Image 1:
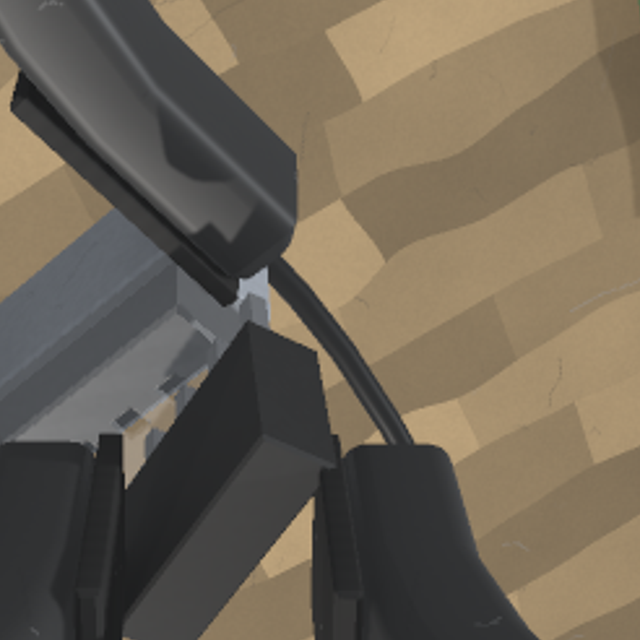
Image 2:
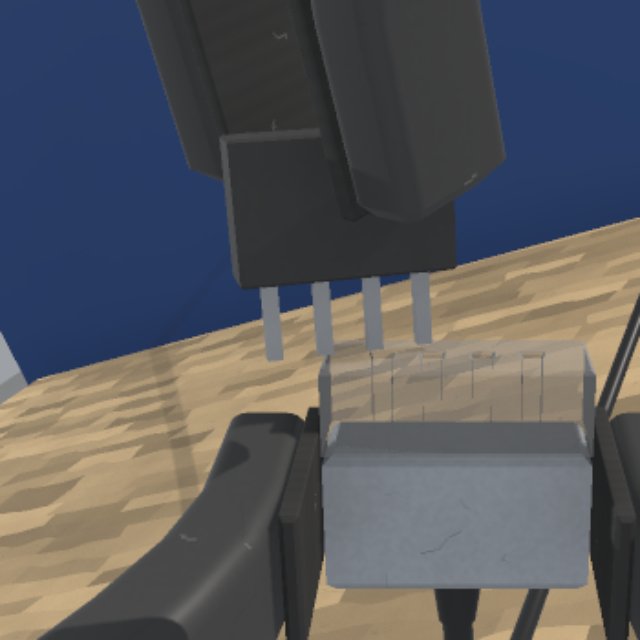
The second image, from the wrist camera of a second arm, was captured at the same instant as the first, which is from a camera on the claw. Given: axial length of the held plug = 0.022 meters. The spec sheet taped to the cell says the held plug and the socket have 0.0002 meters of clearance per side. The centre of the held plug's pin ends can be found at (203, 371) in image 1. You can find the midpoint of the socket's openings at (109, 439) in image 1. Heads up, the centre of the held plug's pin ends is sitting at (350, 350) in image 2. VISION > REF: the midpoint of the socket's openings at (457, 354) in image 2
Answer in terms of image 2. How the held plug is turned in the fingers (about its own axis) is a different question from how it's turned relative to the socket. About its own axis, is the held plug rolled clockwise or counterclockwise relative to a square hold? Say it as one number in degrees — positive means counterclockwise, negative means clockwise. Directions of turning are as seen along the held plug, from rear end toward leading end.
-30.5
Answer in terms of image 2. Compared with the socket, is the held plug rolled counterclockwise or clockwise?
Counterclockwise
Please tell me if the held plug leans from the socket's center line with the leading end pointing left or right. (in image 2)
Right
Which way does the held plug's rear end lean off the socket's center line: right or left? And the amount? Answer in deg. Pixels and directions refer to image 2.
Left, 2.1°
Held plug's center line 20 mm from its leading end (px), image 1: (218, 538)
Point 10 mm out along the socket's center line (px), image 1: (106, 520)
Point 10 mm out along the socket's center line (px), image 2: (457, 257)
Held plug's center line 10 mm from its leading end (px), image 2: (343, 252)
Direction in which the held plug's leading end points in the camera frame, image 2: [0.04, 0.94, 0.33]
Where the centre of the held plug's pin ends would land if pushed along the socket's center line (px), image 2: (350, 354)
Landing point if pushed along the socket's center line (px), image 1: (203, 368)
